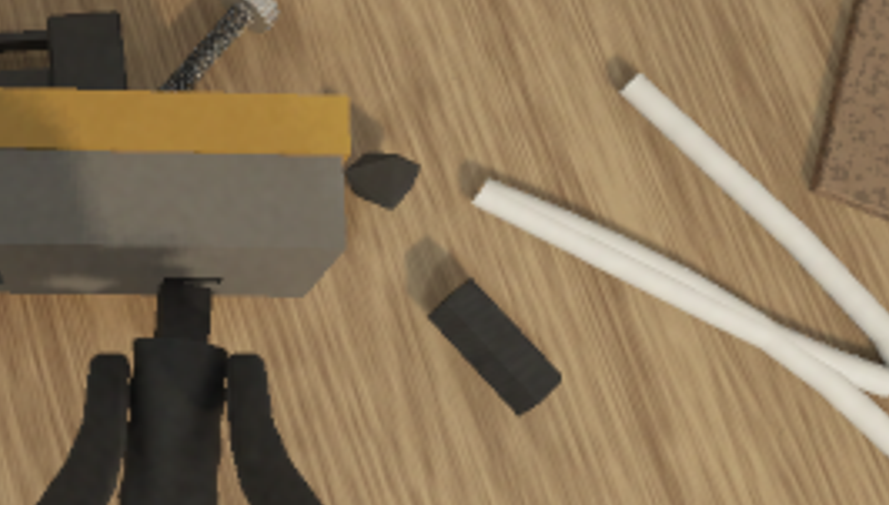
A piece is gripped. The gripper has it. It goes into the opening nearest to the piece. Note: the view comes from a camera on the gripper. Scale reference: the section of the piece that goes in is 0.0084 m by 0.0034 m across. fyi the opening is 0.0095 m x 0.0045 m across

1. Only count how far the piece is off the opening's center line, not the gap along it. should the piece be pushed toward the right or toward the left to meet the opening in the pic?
toward the right

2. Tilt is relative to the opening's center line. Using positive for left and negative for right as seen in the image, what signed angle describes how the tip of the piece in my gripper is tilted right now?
-4°

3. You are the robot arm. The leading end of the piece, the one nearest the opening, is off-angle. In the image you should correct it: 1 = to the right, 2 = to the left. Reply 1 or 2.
2

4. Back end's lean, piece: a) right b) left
b
